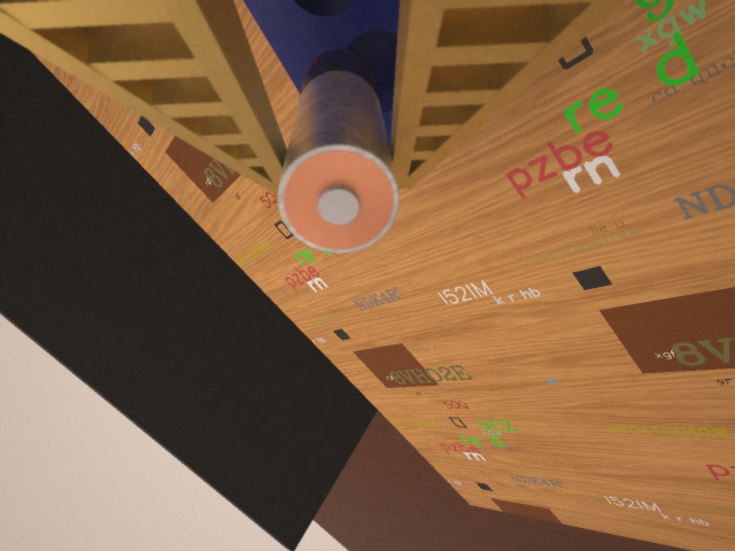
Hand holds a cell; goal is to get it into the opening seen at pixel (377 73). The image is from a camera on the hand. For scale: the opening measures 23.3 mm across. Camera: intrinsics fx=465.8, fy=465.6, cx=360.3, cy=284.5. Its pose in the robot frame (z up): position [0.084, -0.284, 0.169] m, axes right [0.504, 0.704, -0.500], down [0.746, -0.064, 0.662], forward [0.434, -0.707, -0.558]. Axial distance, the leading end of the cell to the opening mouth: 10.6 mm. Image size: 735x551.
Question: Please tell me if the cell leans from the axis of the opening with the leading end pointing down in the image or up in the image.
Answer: up
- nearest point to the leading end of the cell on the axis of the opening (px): (378, 77)
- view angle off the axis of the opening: 6 degrees
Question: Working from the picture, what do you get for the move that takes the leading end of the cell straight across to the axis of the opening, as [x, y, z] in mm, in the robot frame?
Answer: [3.1, 9.4, -6.7]
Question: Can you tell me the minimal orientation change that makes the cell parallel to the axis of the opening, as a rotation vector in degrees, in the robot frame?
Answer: [-2, -6, 4]
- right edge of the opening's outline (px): (415, 73)
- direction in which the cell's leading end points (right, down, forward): [-0.04, -0.61, 0.79]
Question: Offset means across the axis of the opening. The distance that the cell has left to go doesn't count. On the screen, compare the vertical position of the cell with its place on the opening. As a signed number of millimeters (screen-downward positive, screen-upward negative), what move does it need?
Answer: -3.1 mm
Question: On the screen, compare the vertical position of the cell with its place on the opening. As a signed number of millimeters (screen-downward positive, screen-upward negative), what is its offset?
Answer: +3.1 mm
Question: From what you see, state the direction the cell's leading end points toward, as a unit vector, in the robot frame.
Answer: [-0.13, -0.54, -0.83]
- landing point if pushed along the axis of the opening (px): (340, 84)
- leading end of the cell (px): (339, 88)
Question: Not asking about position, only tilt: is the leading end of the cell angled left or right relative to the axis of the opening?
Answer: left
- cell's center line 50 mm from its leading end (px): (339, 157)
